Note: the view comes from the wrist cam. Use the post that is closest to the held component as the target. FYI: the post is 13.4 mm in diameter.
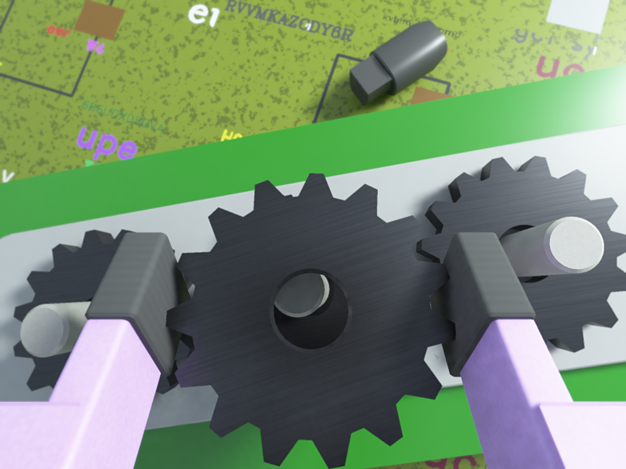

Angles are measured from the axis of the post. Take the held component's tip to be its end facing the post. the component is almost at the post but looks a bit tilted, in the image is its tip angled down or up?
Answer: its tip is angled down.
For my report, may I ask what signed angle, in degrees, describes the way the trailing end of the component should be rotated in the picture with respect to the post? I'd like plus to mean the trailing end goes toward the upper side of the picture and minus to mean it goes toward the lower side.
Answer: -4°
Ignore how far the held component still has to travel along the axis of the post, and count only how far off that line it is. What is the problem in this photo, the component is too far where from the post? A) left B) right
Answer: B
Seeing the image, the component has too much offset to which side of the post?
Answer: The right
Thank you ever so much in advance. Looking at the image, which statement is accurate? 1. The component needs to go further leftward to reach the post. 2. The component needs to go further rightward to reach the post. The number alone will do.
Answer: 1
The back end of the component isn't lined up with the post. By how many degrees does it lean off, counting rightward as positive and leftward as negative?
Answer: +5°
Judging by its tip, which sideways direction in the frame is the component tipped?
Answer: Left
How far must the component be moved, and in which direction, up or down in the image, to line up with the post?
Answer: 5 mm up
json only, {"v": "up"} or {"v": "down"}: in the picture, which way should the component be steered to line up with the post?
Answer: {"v": "up"}
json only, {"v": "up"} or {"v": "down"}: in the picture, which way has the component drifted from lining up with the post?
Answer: {"v": "down"}
